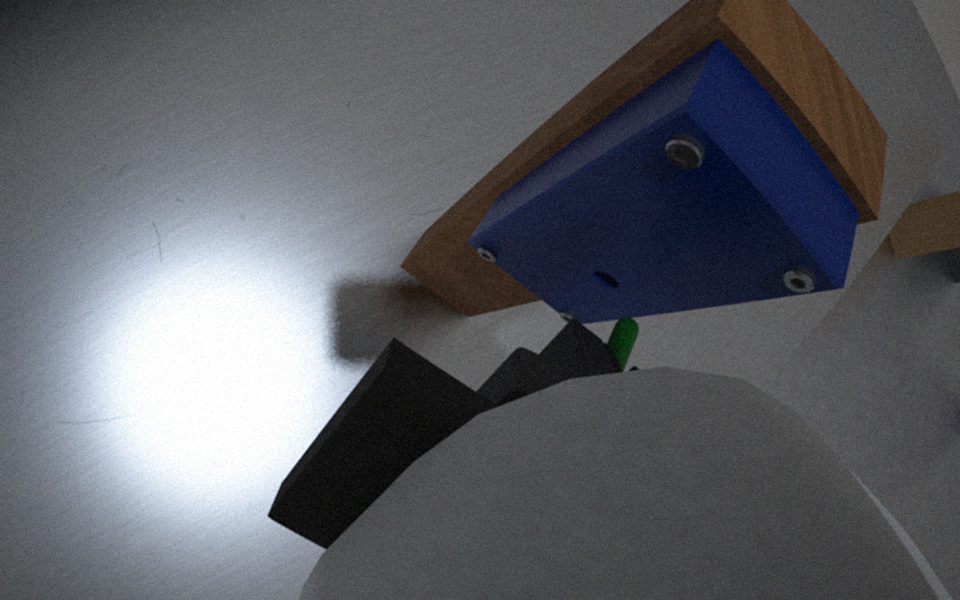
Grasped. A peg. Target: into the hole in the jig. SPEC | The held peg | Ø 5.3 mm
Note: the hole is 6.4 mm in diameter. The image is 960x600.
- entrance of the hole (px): (605, 280)
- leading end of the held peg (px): (630, 320)
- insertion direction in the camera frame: [0.52, -0.81, 0.28]
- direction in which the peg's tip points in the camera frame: [0.47, -0.71, 0.53]
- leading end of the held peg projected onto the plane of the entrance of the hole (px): (646, 288)
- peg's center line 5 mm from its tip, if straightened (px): (619, 341)
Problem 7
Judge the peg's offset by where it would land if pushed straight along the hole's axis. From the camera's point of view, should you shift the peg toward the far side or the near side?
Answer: The far side
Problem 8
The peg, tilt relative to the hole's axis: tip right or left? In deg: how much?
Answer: 3.2 deg left
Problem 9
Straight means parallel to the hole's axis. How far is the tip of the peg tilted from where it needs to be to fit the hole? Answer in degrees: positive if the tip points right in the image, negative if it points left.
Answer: -3.2°
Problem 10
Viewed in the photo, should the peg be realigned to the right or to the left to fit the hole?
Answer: Left
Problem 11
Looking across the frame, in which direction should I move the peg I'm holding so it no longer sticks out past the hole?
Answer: To the left.
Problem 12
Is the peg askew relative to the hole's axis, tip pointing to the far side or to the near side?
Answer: far side
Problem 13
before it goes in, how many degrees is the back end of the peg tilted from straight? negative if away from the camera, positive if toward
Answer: +15.2°
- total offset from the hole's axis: 10.7 mm
